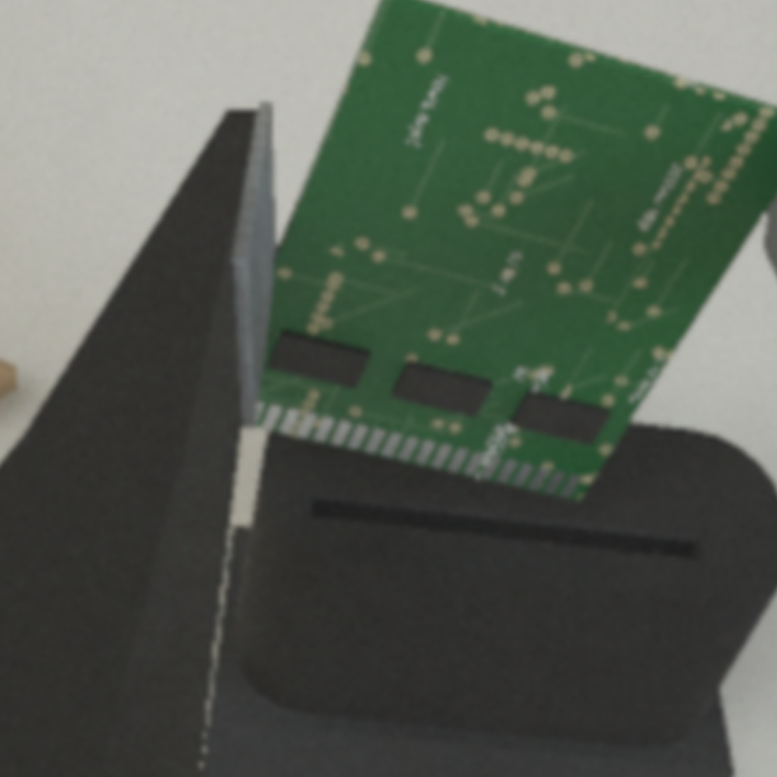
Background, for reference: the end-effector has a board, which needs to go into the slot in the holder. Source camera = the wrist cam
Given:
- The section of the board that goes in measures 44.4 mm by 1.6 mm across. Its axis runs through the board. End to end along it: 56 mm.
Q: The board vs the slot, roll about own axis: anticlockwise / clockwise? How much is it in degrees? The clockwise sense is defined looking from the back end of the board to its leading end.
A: anticlockwise, 2°
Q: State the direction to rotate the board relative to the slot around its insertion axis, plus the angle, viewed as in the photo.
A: clockwise, 2°
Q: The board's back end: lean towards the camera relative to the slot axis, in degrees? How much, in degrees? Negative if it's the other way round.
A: -8
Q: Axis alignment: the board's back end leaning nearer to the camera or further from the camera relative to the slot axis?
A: further
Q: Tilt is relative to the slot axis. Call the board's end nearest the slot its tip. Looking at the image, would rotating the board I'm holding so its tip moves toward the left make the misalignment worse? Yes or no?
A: Yes
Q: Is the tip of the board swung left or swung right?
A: It's swung left.
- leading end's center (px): (399, 455)
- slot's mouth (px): (506, 526)
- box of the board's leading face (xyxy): [212, 407, 576, 501]
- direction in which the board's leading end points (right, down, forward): [-0.34, 0.78, 0.52]
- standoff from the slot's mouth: 7 mm
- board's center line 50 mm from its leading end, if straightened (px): (488, 119)
